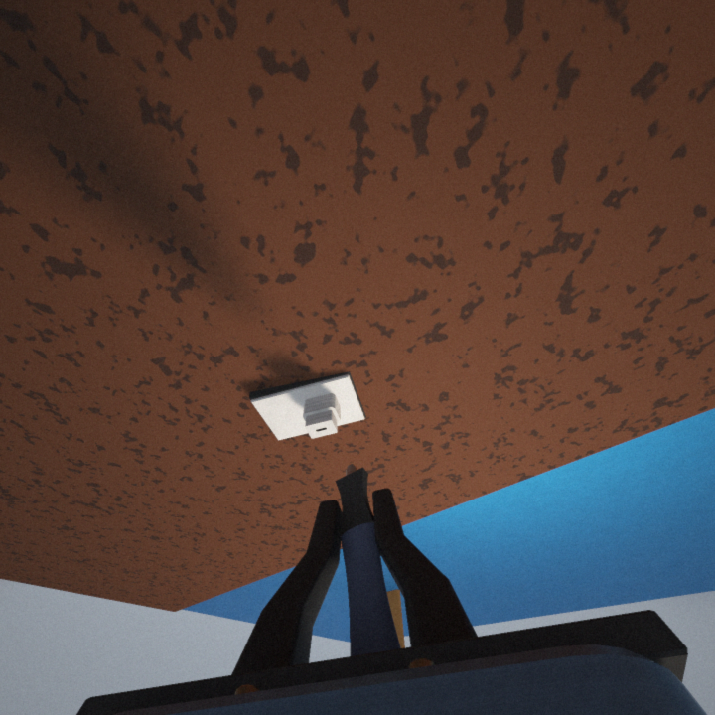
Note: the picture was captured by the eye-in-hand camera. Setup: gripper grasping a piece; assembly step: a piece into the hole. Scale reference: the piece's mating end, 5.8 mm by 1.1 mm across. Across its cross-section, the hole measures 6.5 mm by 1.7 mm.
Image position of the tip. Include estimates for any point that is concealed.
(350, 464)
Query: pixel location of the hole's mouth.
(321, 429)
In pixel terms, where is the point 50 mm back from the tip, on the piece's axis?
(367, 600)
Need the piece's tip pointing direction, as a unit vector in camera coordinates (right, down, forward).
[-0.13, -0.44, 0.89]
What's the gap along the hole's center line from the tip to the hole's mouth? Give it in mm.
25.0 mm
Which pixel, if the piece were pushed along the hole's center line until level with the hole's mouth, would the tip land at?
(348, 424)
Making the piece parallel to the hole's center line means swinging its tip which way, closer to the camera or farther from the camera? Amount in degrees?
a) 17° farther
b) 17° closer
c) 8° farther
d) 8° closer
d
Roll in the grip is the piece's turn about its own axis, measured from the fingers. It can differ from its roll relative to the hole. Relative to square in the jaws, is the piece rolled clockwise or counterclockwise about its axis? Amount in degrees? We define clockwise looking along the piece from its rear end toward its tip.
Can't tell exactly from this view: somewhere between 9° clockwise and 25° counterclockwise. A closer look or another angle would help.
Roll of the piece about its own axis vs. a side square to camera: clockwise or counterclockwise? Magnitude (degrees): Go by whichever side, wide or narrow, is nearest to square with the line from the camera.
Hard to tell from this view: probably between 3° clockwise and 31° counterclockwise. A closer look or another angle would help.
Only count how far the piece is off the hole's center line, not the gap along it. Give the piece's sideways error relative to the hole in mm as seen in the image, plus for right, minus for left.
+14.8 mm
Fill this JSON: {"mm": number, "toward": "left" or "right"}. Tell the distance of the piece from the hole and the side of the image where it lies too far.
{"mm": 14.8, "toward": "right"}
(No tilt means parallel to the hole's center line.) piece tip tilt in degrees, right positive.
-3
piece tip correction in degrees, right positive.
3
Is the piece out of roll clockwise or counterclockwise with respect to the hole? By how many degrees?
Hard to tell from this view: probably between 16° clockwise and 18° counterclockwise. A closer look or another angle would help.
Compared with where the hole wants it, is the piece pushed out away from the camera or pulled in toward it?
Pulled in
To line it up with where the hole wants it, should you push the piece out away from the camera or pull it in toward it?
Push out
